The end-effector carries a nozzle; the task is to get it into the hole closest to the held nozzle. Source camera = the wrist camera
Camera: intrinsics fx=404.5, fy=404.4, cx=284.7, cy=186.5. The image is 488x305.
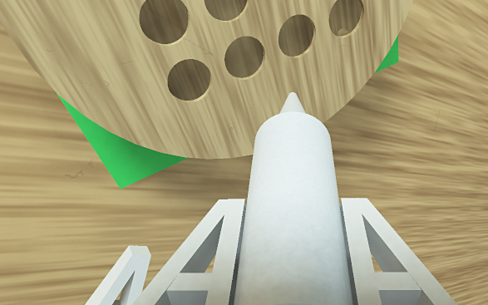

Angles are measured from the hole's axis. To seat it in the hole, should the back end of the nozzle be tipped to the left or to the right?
right
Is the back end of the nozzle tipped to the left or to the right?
left
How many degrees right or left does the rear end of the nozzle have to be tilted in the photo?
26.3° right.
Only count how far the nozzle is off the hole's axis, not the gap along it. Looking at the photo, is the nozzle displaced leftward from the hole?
Yes
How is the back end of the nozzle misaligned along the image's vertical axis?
Tilted down
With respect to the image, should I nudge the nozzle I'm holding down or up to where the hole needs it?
down
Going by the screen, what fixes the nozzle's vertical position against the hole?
Bring it lower
